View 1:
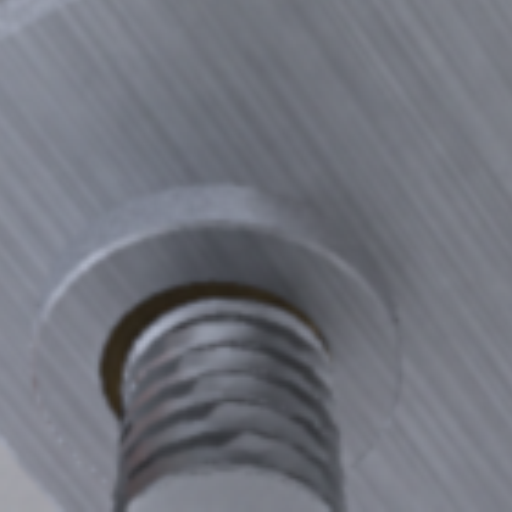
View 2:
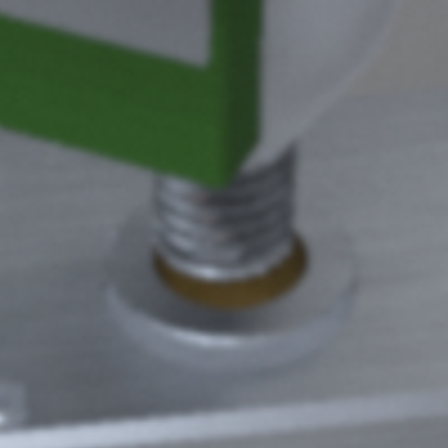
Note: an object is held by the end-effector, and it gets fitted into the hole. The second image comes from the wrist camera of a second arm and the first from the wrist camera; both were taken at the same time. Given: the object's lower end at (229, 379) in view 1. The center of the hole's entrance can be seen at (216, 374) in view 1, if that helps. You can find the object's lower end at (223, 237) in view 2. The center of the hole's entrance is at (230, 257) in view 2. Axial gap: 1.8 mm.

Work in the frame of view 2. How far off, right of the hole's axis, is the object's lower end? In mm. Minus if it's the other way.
-0.8
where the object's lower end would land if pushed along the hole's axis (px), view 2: (223, 249)
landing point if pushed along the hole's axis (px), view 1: (229, 361)
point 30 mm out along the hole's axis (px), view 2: (231, 46)
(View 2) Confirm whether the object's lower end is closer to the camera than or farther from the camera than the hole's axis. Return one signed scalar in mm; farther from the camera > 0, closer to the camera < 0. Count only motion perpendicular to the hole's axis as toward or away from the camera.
1.5
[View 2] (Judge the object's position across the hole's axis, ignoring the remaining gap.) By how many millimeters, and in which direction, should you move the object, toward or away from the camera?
1.5 mm toward the camera
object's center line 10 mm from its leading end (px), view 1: (229, 483)
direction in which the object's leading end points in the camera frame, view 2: [0.02, 0.79, 0.61]
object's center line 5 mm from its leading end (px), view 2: (223, 203)
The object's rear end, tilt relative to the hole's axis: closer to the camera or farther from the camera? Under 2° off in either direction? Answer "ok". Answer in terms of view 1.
ok
